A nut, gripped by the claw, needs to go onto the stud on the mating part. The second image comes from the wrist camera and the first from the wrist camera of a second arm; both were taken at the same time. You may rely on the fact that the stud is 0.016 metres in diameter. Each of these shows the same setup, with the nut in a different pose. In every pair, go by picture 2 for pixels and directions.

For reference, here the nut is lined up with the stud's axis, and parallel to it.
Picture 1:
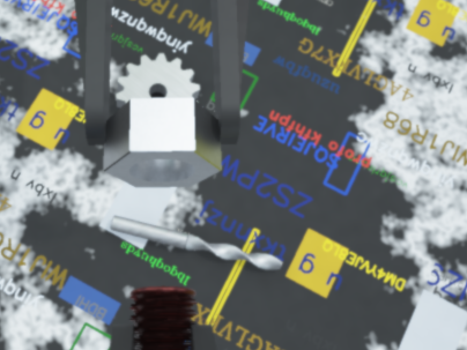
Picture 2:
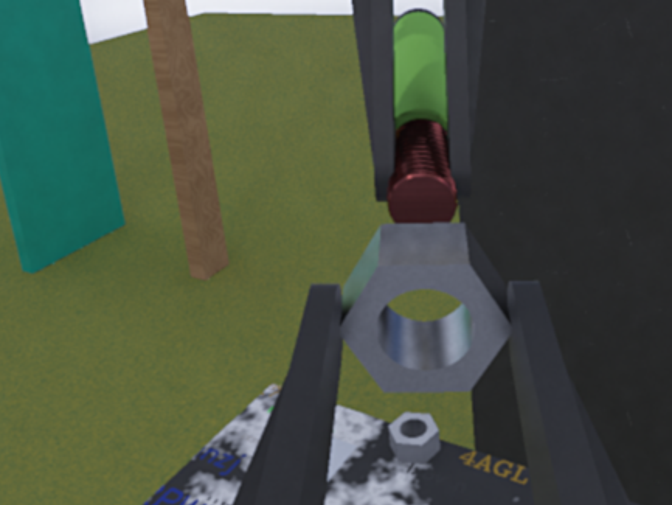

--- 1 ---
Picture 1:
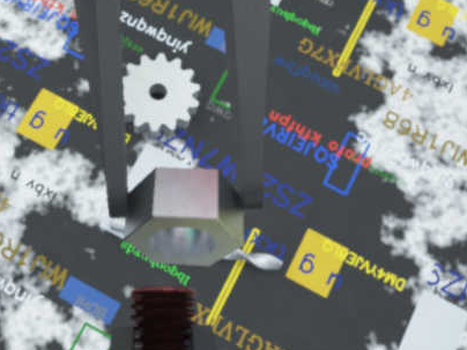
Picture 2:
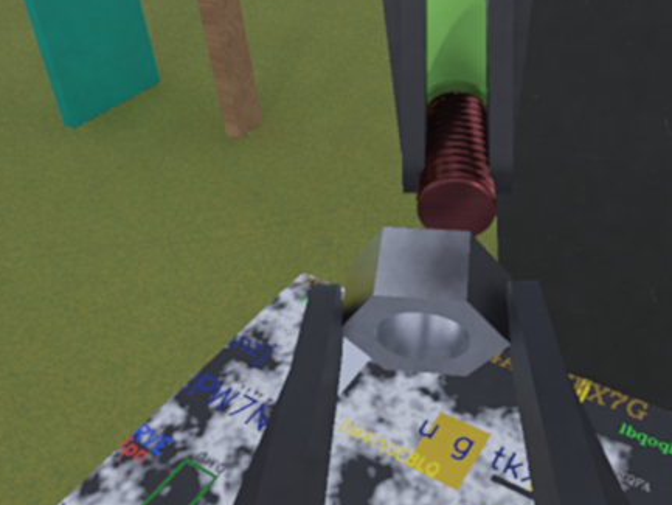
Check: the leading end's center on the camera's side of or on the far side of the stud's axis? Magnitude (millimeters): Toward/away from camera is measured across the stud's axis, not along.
3.5 mm to the far side
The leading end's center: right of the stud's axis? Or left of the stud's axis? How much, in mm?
4.9 mm left
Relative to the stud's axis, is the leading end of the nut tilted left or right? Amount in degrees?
3° right
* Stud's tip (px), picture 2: (456, 211)
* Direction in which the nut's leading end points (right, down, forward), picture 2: [0.12, -0.71, 0.70]
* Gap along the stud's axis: 12.3 mm

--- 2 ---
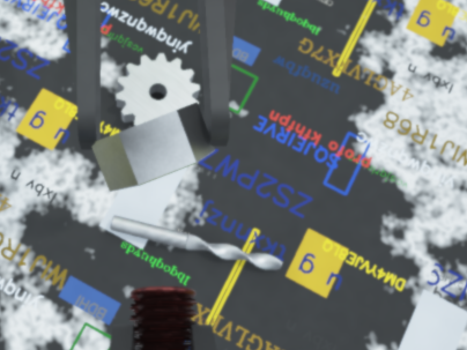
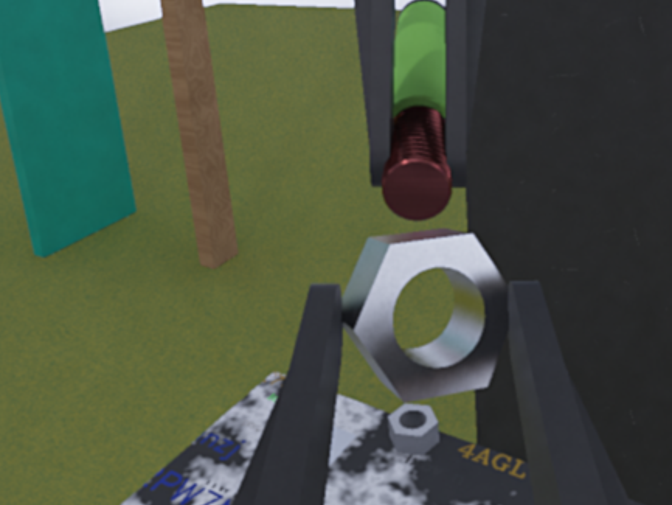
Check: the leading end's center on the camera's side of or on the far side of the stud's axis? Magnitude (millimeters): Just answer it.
6.0 mm to the far side
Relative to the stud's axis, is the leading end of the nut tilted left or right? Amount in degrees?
20° left
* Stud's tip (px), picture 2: (416, 191)
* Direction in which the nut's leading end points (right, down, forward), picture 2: [-0.30, 0.08, 0.95]
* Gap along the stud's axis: 32.0 mm

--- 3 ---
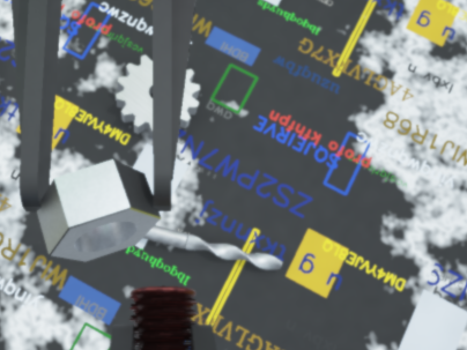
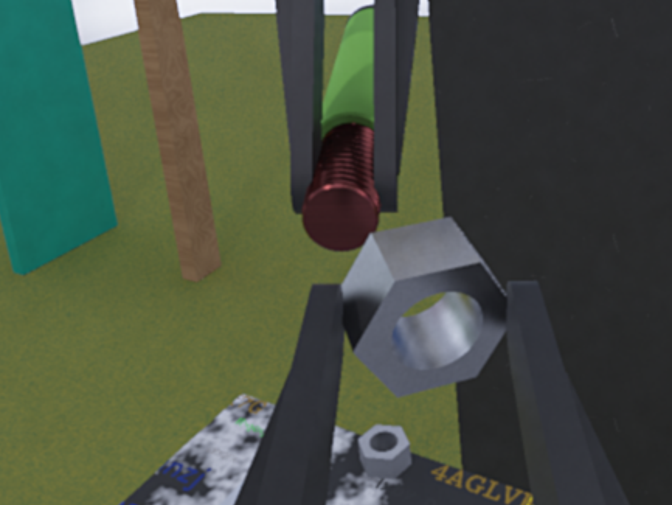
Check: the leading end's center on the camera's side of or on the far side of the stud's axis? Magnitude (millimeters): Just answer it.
3.3 mm to the far side
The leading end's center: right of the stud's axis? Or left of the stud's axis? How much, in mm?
14.7 mm right
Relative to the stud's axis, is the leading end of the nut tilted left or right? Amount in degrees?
20° left
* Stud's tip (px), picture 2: (339, 219)
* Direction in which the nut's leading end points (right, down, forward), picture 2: [-0.30, -0.42, 0.86]
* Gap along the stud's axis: 14.2 mm

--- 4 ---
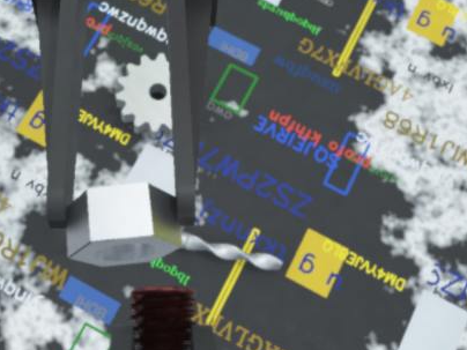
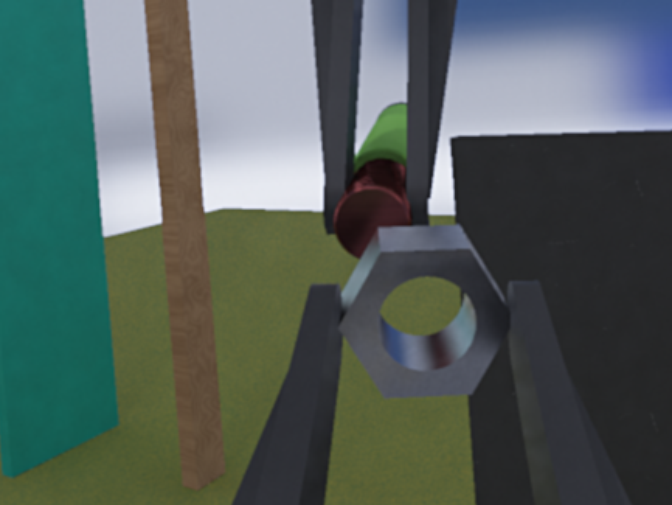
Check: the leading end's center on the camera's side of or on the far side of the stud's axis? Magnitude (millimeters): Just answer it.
8.0 mm to the far side
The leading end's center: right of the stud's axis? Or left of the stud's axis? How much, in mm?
11.3 mm right
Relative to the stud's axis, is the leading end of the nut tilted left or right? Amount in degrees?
6° left
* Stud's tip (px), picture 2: (371, 224)
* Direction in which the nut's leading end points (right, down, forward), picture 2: [-0.04, -0.14, 0.99]
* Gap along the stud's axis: 11.4 mm
